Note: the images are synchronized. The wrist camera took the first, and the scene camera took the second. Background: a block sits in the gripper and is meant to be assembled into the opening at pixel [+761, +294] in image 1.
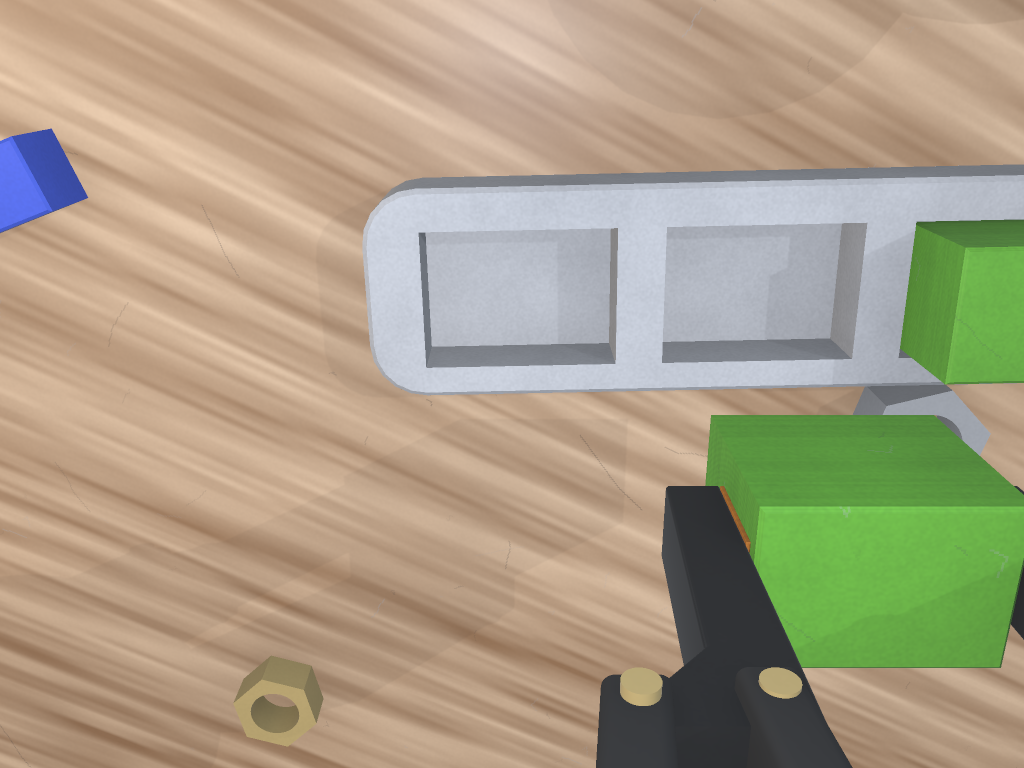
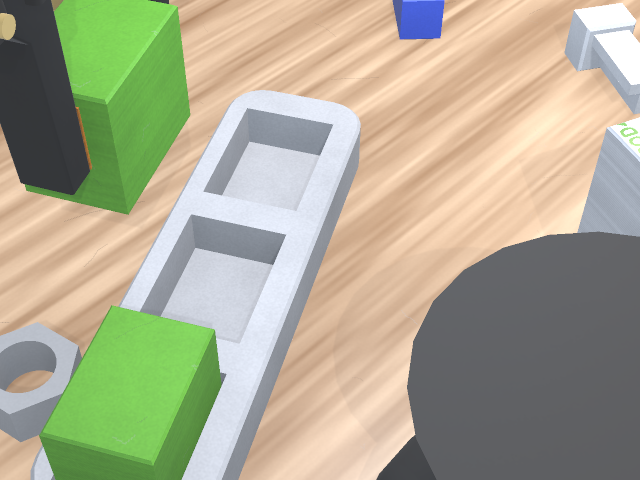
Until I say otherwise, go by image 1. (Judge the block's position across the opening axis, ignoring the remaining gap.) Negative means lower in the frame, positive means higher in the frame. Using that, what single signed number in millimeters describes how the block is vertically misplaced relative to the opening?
-24.2 mm
